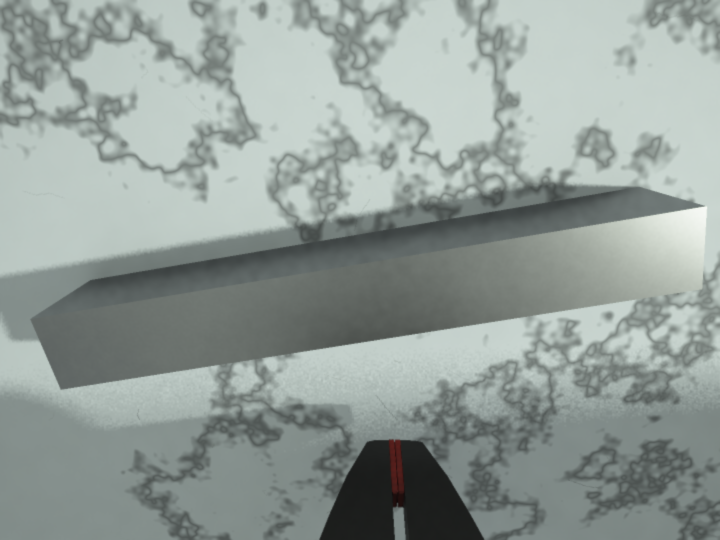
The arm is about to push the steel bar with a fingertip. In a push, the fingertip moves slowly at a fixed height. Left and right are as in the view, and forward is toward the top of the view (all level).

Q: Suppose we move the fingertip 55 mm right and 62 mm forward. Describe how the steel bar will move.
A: It slides, and turns counterclockwise by about 10° (seen from above).

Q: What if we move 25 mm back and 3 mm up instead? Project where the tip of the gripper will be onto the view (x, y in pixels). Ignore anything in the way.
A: (392, 524)
